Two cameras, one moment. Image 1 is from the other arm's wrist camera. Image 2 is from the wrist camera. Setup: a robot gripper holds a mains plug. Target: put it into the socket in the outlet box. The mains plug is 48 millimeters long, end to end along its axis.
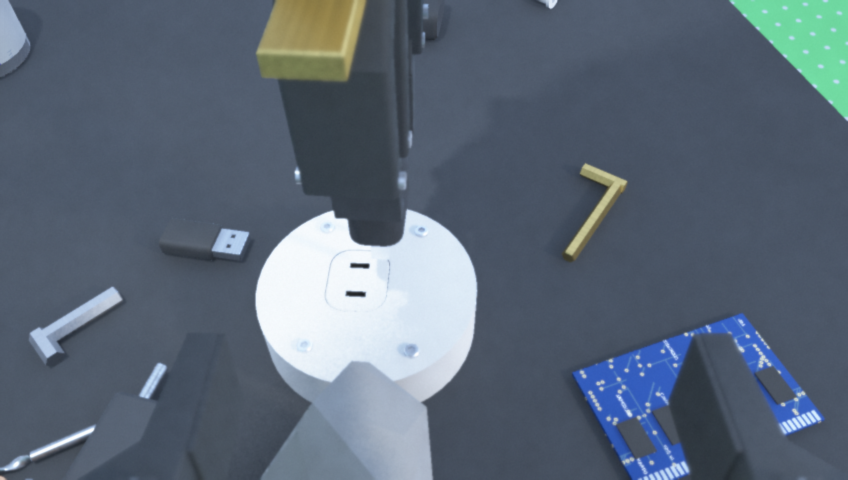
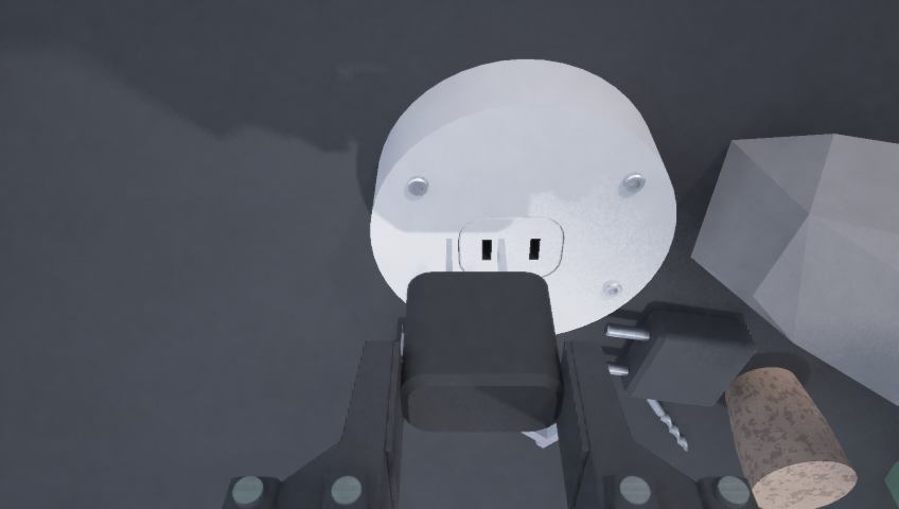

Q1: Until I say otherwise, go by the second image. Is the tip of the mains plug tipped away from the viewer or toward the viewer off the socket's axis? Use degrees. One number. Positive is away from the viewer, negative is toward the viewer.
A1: 0.0

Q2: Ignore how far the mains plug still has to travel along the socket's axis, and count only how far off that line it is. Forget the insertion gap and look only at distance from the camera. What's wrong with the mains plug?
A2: Too close to the camera.

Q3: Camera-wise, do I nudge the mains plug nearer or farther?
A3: farther
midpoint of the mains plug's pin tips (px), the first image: (383, 244)
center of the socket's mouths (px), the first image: (357, 279)
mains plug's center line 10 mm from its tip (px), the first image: (381, 226)
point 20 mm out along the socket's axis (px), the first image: (352, 244)
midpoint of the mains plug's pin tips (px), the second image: (474, 247)
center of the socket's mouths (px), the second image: (510, 249)
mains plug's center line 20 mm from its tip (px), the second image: (477, 306)
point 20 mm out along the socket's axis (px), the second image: (516, 304)
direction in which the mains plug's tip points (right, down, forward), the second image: [0.00, -0.67, 0.75]
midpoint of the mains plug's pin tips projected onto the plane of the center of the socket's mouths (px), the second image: (473, 224)
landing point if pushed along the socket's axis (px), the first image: (384, 259)
